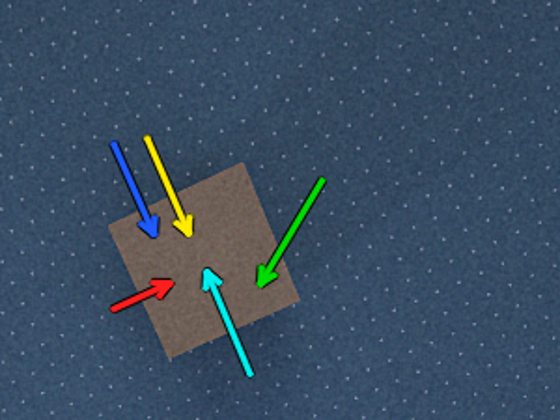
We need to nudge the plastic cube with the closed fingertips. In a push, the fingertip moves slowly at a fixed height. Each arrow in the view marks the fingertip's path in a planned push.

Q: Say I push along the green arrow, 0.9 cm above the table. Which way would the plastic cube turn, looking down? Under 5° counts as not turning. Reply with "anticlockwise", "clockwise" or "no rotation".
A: clockwise
